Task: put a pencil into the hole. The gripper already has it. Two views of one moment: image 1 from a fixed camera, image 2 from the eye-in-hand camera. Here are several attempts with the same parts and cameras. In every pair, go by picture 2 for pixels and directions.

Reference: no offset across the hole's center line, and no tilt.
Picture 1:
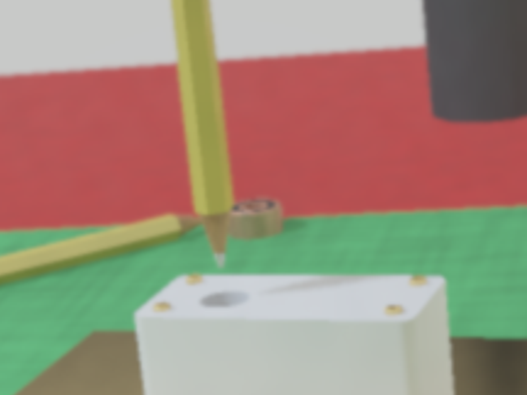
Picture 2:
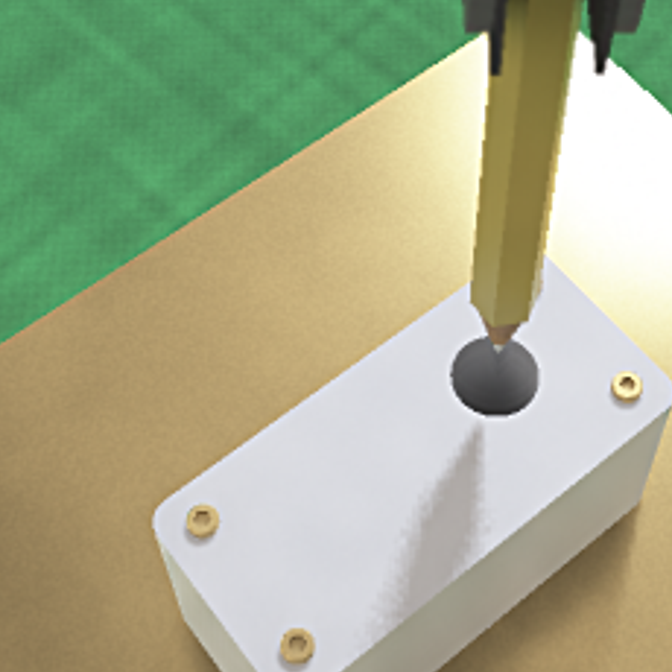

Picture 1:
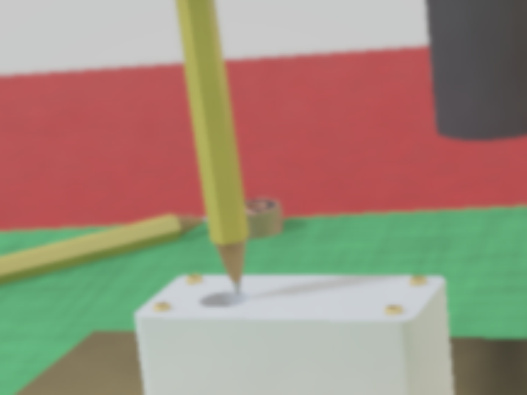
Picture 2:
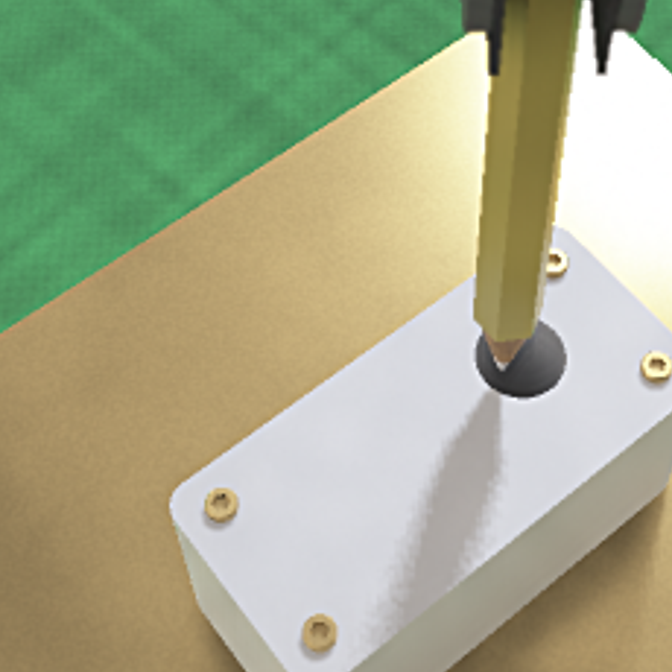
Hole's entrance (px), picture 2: (520, 356)
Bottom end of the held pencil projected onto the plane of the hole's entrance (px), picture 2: (501, 371)
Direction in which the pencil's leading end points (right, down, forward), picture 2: [0.00, 0.62, 0.78]

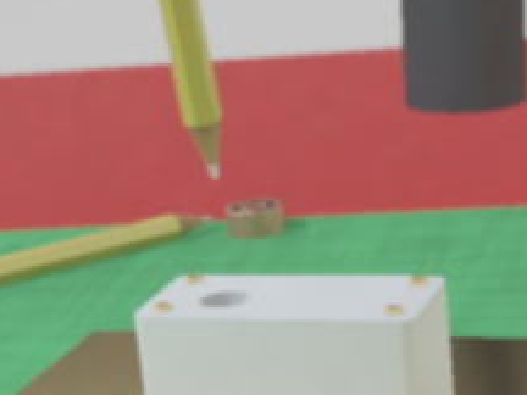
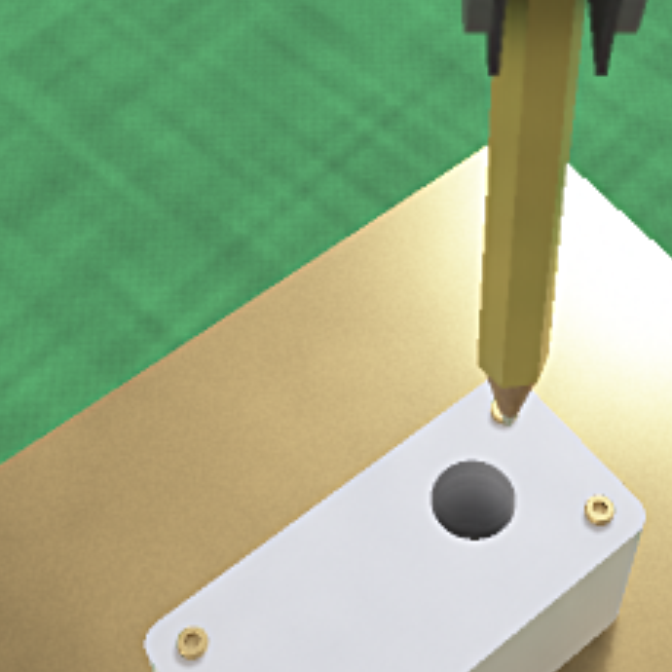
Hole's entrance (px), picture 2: (473, 499)
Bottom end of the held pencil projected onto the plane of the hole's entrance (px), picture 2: (497, 518)
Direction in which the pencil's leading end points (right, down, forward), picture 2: [0.01, 0.71, 0.71]

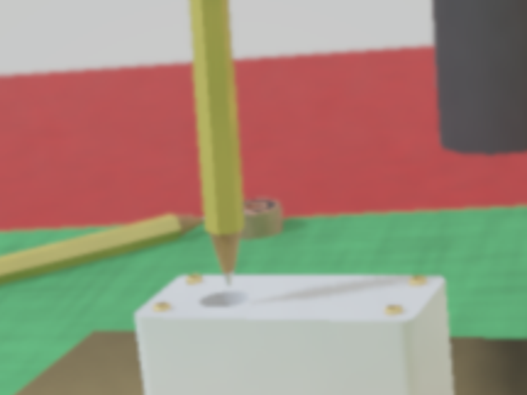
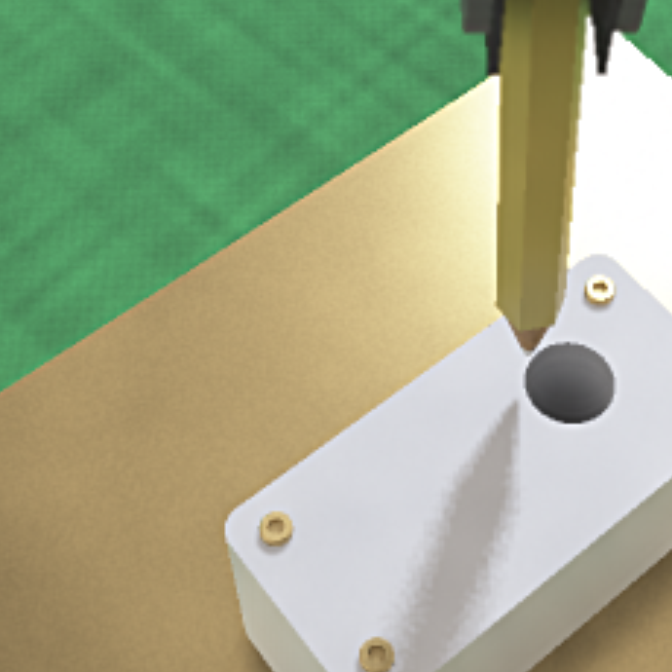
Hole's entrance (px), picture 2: (569, 382)
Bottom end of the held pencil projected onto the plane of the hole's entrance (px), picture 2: (525, 371)
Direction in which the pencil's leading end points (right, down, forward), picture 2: [0.05, 0.60, 0.80]

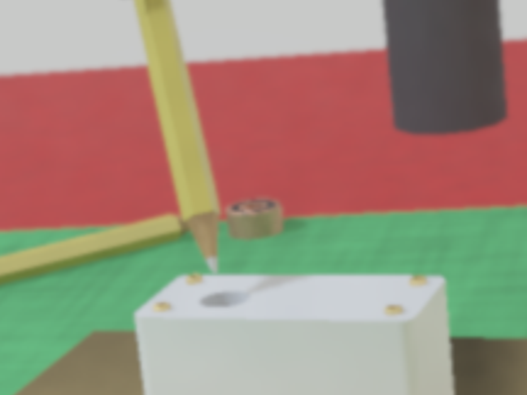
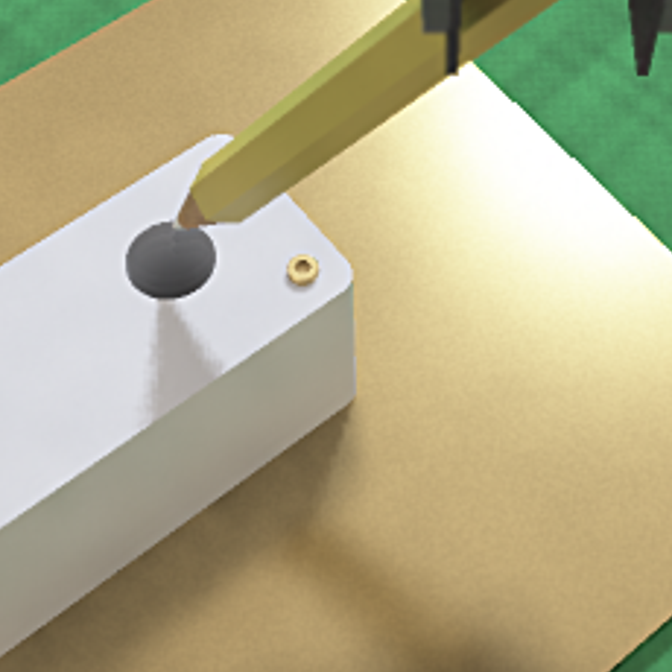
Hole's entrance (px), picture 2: (170, 259)
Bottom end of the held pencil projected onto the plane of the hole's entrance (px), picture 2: (181, 252)
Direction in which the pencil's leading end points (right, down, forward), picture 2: [-0.52, 0.37, 0.77]

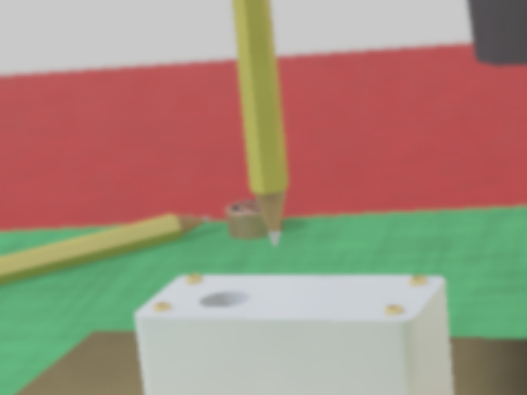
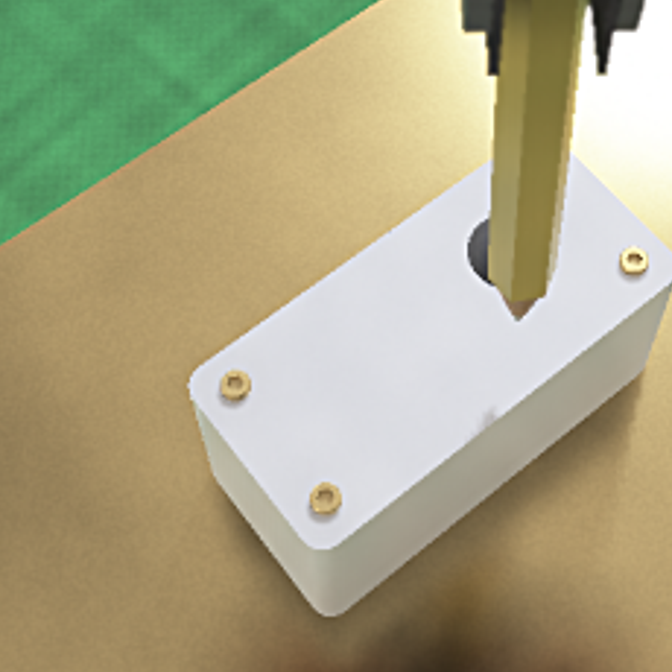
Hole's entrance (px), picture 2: (509, 251)
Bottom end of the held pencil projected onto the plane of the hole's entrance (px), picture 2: (513, 348)
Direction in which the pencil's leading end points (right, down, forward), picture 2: [0.03, 0.54, 0.84]
